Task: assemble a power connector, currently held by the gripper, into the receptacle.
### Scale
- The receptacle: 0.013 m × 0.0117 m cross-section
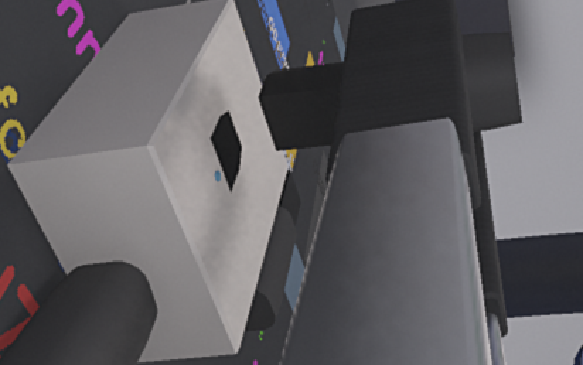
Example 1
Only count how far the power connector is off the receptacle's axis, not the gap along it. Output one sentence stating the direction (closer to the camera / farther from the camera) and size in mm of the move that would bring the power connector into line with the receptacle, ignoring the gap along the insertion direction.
Move it 3.5 mm farther from the camera.
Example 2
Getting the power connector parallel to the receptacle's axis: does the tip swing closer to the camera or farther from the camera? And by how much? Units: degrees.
0°
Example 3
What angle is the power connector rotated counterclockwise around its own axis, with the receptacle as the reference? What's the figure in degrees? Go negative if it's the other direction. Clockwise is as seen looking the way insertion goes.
+2
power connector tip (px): (272, 106)
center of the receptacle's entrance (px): (228, 146)
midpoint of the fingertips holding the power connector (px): (419, 80)
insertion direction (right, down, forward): [-0.98, 0.16, 0.15]
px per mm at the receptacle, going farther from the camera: 2.0
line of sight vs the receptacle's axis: 69°
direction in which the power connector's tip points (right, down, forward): [-0.98, 0.14, 0.16]
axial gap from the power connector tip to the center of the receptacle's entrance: 10.8 mm
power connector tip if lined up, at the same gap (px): (282, 139)
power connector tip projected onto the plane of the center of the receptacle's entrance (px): (217, 114)
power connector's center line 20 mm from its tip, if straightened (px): (377, 91)
